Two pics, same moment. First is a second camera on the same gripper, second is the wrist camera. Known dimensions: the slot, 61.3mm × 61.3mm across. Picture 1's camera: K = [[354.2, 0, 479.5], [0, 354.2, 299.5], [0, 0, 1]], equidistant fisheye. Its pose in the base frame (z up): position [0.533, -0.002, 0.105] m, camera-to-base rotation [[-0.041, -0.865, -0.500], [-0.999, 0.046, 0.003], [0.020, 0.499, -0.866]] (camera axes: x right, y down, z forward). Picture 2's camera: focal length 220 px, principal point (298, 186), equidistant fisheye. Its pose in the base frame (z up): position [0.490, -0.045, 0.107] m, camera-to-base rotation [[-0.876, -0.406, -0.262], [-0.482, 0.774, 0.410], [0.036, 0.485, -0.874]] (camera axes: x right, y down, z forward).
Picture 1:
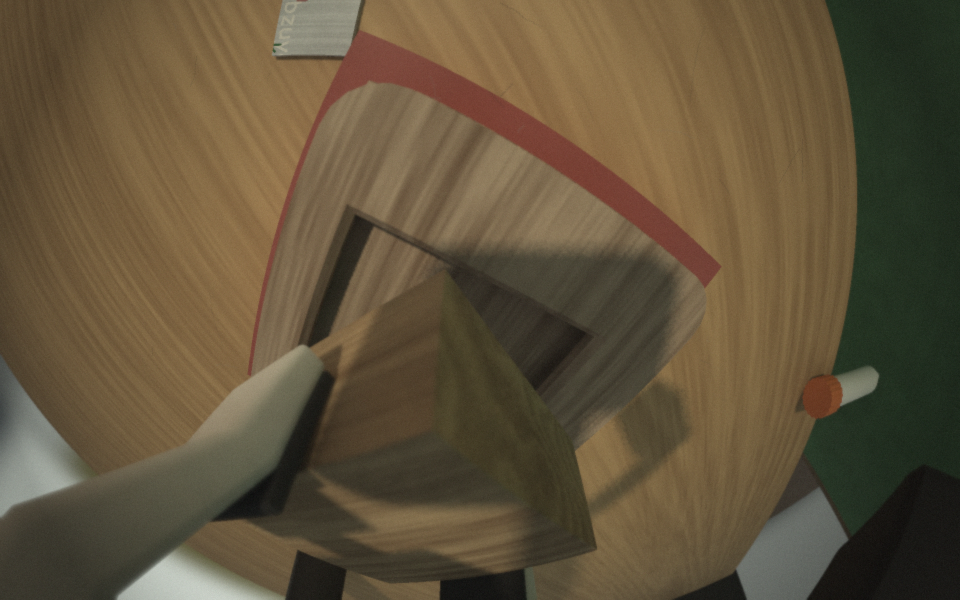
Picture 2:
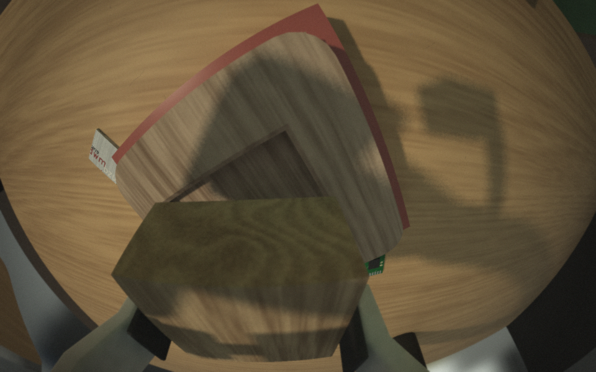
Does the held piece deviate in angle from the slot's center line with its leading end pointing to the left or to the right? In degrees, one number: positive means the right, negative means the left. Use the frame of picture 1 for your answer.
-2
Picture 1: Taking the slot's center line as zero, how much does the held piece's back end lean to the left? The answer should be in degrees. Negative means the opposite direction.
-2
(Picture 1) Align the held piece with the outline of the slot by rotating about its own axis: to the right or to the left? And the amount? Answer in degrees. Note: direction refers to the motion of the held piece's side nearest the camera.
Left, 29°
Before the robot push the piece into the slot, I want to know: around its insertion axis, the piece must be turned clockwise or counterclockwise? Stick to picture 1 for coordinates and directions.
Counterclockwise
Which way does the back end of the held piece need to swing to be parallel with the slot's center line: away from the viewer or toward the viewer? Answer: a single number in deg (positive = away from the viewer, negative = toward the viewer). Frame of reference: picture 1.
-3
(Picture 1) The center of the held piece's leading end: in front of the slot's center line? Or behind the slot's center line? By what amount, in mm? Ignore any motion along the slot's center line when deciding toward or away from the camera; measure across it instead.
In front, 0.3 mm
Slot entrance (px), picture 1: (423, 379)
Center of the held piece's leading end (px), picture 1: (411, 421)
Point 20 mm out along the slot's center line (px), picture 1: (414, 443)
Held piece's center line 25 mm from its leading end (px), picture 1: (400, 528)
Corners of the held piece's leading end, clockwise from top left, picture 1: (248, 385), (445, 268), (571, 439), (397, 492)
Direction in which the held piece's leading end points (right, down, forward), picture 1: [-0.04, -0.55, 0.83]
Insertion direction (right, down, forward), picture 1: [-0.02, -0.50, 0.87]
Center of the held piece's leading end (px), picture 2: (250, 263)
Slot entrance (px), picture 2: (257, 235)
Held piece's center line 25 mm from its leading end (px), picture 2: (247, 327)
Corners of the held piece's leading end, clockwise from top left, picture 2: (155, 202), (335, 195), (320, 297), (201, 299)
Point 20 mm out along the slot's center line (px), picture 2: (251, 274)
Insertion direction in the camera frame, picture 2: [-0.04, -0.49, 0.87]
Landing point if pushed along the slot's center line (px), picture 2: (255, 236)
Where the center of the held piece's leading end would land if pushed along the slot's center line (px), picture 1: (418, 378)
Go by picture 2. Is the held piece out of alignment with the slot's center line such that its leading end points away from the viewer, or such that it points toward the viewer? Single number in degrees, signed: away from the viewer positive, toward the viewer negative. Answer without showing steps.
0
